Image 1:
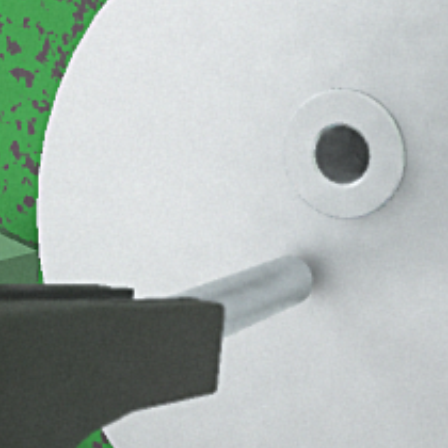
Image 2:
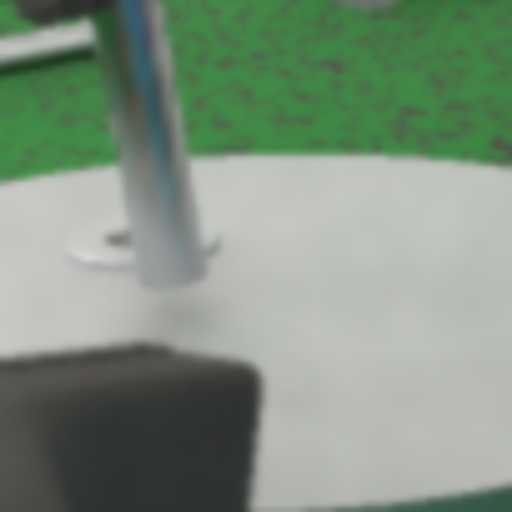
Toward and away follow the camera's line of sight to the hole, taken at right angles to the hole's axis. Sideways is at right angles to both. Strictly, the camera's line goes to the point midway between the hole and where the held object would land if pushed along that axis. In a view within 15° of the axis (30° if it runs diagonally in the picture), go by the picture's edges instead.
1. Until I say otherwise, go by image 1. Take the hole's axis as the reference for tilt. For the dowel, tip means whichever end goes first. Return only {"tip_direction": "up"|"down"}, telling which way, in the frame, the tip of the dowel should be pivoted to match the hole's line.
{"tip_direction": "up"}
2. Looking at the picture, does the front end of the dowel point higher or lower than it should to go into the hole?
lower
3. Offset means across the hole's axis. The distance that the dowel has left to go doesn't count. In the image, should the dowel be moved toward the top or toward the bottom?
Top
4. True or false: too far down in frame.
True
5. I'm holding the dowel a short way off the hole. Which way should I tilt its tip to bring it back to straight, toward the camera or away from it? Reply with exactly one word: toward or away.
away
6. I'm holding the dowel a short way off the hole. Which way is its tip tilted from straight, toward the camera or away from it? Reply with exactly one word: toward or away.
toward
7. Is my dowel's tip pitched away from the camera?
No.
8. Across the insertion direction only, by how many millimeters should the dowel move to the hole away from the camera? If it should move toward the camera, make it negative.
-18.8 mm
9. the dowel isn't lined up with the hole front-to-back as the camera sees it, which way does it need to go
forward, toward the camera
